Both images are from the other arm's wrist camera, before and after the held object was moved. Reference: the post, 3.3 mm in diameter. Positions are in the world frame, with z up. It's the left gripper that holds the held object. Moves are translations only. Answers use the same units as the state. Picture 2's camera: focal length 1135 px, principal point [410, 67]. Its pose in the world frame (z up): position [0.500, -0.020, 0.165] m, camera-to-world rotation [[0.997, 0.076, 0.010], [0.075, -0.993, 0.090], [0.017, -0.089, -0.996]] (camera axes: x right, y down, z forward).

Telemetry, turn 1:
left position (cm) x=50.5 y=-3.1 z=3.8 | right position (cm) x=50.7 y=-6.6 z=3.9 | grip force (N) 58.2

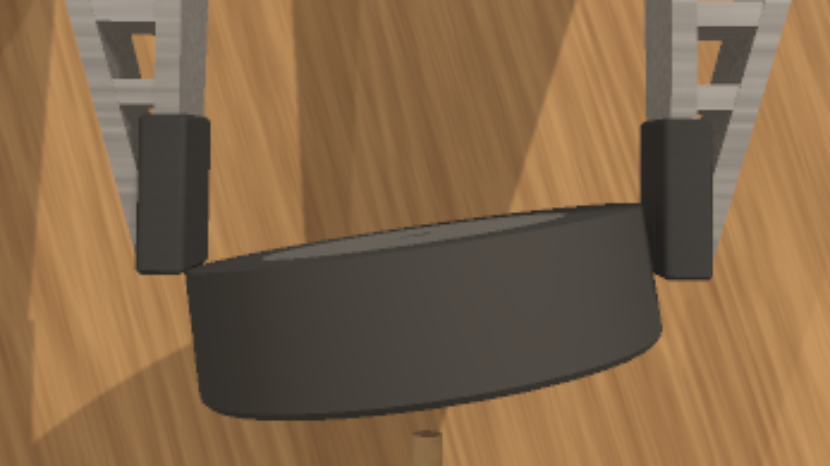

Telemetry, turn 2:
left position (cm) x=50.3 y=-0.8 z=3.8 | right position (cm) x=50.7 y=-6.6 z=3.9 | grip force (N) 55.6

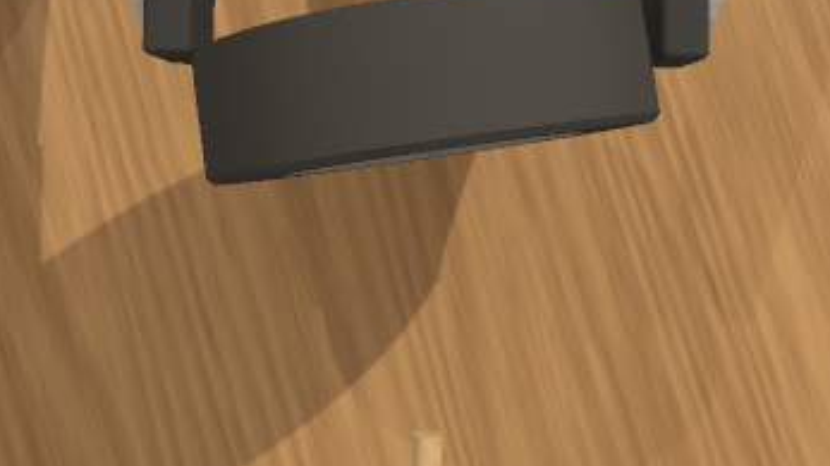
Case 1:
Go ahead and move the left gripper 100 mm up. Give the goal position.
x=50.3 y=-0.8 z=13.8
